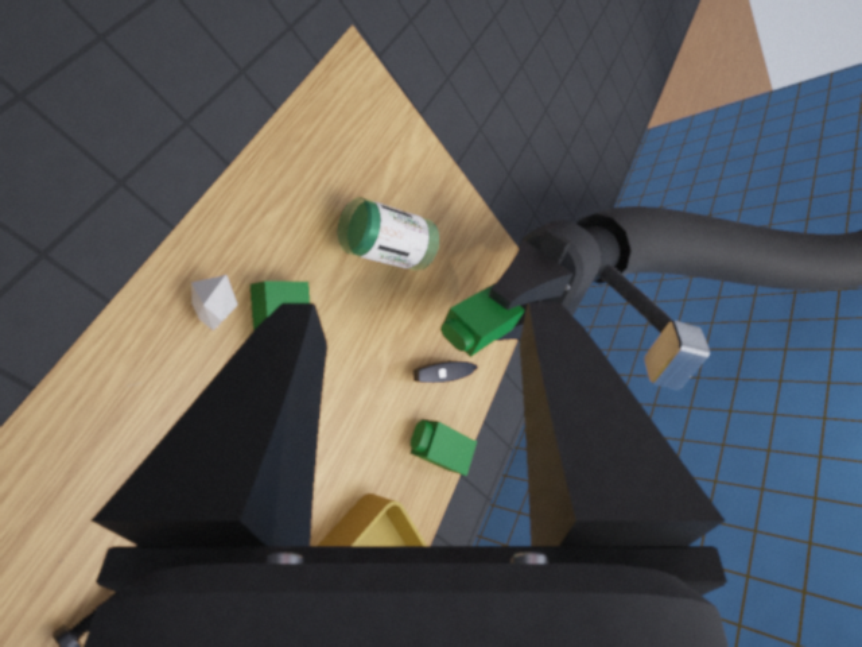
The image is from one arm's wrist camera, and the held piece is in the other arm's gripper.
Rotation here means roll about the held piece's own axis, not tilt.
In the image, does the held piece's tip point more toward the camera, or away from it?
Toward
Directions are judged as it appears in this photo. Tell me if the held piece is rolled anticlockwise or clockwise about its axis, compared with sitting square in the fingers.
Clockwise
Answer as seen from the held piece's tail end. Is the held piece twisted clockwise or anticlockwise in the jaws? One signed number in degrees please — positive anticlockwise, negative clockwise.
6
